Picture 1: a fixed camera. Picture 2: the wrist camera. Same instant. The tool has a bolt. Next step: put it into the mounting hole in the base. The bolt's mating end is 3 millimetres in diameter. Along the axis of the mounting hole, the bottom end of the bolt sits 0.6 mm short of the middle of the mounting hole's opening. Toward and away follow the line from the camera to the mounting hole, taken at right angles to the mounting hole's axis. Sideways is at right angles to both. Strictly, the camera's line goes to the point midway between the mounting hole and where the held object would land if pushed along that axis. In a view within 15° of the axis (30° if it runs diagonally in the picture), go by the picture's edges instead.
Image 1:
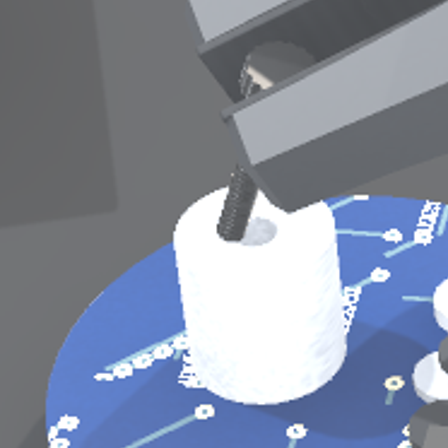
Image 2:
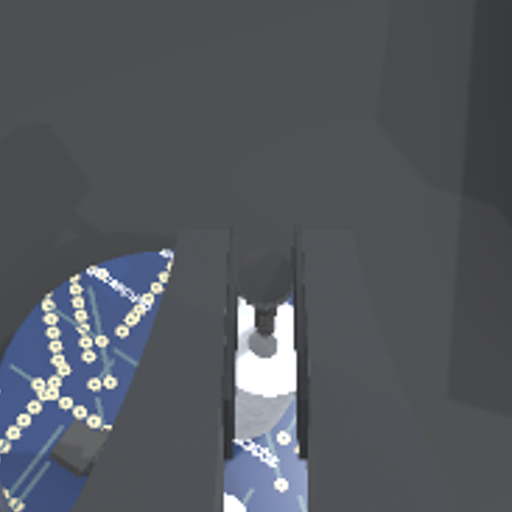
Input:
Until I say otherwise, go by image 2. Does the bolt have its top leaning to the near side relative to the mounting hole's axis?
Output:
yes
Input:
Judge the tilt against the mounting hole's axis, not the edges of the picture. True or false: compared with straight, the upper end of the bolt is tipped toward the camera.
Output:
True
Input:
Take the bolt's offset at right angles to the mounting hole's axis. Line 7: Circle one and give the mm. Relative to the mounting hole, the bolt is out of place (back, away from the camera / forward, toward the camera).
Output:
Back, away from the camera, 2.2 mm
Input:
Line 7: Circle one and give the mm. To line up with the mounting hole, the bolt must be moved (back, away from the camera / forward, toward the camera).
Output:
Forward, toward the camera, 2.2 mm
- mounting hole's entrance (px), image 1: [254, 231]
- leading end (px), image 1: [230, 232]
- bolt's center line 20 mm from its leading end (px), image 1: [274, 98]
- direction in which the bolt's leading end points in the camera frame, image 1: [-0.30, 0.66, 0.69]
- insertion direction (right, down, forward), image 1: [0.01, 0.80, 0.61]
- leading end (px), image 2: [265, 327]
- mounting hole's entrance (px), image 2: [263, 343]
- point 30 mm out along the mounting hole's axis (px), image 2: [328, 231]
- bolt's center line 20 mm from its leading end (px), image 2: [265, 286]
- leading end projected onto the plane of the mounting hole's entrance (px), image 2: [264, 329]
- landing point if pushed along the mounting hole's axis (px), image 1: [230, 236]
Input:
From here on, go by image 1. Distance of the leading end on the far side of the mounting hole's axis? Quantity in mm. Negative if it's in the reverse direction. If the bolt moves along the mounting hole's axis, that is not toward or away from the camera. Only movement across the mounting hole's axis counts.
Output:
-0.3
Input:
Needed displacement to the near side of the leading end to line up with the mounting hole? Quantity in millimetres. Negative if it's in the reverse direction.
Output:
-0.3
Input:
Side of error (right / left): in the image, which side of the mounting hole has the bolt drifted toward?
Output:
Left
